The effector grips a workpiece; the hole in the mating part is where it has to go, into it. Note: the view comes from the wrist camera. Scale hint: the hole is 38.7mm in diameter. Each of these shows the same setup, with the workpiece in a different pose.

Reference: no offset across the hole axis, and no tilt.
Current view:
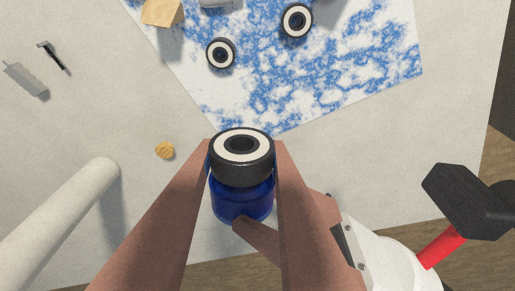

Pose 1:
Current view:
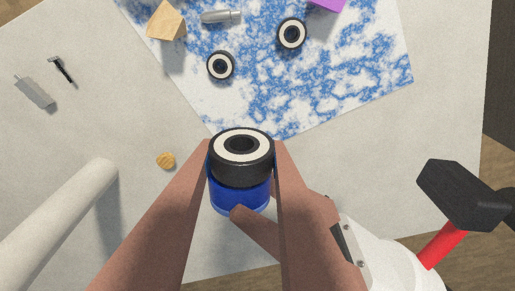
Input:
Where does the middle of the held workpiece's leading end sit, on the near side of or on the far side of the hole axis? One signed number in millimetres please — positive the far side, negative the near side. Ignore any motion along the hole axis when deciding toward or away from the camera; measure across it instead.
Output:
-8

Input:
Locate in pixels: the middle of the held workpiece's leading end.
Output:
x=242, y=164

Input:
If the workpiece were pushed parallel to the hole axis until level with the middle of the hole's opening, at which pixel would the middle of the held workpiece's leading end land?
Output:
x=242, y=177

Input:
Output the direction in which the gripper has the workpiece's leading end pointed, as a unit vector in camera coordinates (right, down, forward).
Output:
[-0.03, 0.82, 0.57]

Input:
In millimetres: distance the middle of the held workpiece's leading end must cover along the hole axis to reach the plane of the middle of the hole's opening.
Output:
10 mm

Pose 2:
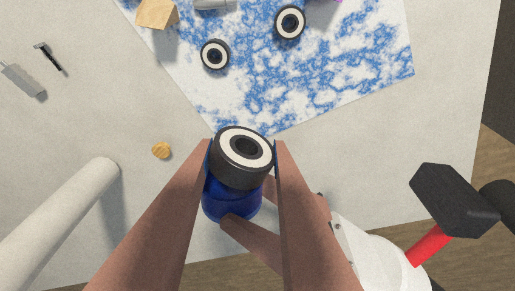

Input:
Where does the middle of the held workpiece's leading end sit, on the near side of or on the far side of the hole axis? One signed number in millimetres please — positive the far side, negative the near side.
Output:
-3

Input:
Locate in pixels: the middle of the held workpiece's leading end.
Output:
x=237, y=164

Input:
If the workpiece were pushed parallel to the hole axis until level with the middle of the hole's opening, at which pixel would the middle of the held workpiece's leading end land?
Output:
x=238, y=179

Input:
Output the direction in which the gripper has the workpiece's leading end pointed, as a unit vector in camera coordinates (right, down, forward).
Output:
[-0.38, 0.72, 0.57]

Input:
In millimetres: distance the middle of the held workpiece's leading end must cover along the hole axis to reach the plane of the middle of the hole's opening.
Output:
13 mm

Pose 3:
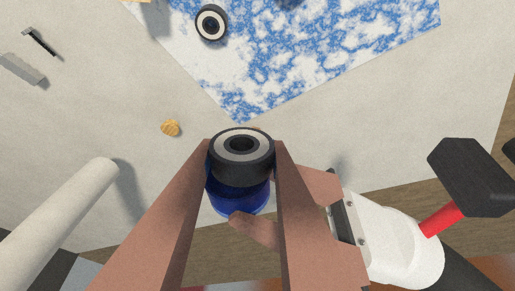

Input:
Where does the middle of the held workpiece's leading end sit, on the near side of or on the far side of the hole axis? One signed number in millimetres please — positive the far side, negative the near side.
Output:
-1

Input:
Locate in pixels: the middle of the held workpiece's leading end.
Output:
x=242, y=164

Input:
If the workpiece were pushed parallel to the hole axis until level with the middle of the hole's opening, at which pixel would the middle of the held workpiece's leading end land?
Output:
x=243, y=171

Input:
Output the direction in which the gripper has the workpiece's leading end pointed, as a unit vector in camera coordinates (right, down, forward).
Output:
[-0.03, 0.82, 0.57]

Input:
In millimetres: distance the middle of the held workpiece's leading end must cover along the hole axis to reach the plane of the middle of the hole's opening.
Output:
7 mm

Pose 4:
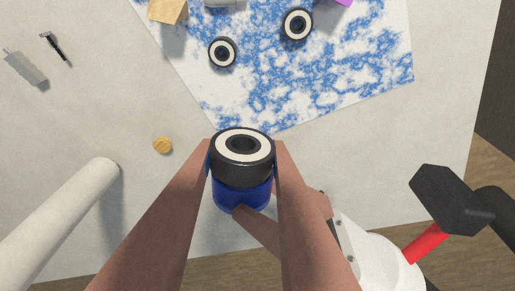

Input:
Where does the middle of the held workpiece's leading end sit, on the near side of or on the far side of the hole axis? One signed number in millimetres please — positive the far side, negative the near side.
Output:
-10

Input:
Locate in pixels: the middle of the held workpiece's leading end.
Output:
x=241, y=164

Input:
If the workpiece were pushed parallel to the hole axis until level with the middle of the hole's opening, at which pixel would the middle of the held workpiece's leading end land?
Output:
x=240, y=179

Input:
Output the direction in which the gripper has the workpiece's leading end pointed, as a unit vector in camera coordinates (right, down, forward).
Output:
[-0.12, 0.82, 0.56]

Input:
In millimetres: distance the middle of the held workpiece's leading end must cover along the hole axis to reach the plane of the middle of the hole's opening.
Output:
12 mm

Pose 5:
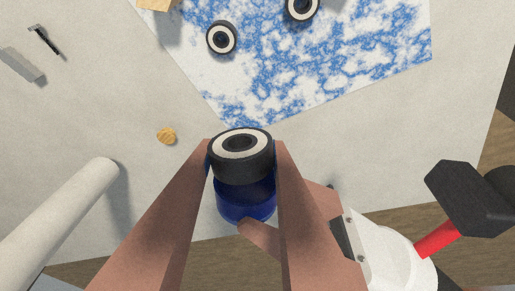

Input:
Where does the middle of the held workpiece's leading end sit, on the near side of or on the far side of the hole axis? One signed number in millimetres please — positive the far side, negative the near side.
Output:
1

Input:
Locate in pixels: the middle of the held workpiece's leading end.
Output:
x=243, y=164

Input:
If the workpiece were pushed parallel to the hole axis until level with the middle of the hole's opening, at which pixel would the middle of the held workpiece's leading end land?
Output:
x=243, y=176

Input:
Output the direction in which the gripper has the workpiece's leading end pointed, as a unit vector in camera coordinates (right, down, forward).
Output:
[0.10, 0.85, 0.52]

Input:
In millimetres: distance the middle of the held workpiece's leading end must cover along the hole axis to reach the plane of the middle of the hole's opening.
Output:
12 mm
